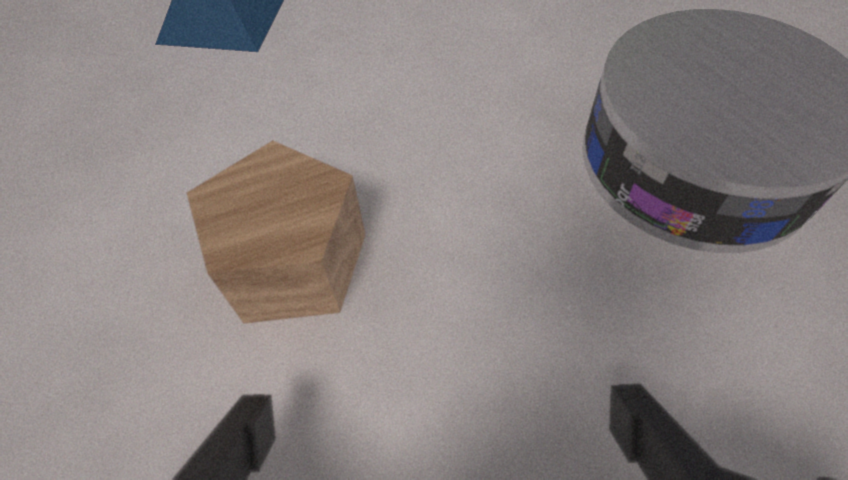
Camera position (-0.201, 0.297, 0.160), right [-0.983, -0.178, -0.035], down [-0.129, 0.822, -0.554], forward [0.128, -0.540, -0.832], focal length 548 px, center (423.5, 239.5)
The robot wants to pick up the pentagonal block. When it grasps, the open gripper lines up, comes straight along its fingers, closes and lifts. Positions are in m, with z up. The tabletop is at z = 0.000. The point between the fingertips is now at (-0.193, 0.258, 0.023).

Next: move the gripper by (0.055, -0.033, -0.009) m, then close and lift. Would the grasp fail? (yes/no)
no

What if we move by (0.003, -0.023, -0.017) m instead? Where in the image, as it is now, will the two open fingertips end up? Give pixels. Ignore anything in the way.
(306, 352) and (585, 344)

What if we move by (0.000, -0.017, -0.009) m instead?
(302, 363) and (601, 355)

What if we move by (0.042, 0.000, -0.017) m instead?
(150, 408) and (442, 400)

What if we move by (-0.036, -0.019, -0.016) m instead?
(430, 387) and (726, 379)

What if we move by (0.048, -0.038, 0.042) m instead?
(86, 169) and (440, 156)
